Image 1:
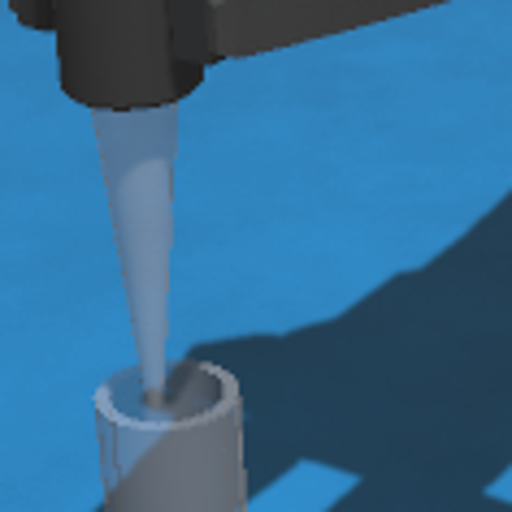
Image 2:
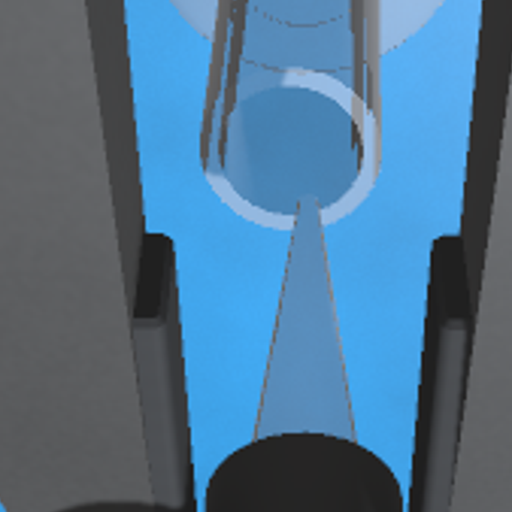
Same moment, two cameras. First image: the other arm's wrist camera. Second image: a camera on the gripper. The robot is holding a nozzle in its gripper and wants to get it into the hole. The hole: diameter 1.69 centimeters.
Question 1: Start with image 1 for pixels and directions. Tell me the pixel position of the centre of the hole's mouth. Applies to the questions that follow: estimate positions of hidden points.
[166, 393]
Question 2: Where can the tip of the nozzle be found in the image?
[154, 402]
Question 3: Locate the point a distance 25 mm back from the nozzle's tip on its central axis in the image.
[143, 247]
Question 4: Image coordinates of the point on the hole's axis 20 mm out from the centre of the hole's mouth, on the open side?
[156, 272]
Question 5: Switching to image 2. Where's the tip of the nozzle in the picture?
[308, 202]
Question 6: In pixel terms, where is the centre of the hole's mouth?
[290, 153]
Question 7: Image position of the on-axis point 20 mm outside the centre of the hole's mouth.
[284, 258]
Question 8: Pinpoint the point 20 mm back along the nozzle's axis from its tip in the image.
[306, 309]
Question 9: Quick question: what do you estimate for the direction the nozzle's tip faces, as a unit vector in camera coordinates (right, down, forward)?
[0.00, -0.78, 0.63]
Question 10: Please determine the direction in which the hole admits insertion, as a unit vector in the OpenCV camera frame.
[0.02, -0.78, 0.63]
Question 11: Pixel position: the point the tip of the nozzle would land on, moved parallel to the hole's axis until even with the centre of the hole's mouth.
[308, 193]
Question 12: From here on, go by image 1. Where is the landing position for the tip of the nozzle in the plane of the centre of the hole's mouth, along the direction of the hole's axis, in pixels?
[155, 413]
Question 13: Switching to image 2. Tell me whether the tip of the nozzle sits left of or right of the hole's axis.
right
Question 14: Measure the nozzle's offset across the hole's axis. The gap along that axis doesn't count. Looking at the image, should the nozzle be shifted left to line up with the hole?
Yes
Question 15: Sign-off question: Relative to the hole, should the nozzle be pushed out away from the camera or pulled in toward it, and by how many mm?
In toward the camera, 5.3 mm
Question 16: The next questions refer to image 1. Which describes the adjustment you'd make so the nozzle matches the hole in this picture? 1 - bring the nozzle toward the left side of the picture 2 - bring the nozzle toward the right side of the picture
2
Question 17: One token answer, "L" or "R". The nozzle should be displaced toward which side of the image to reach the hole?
R
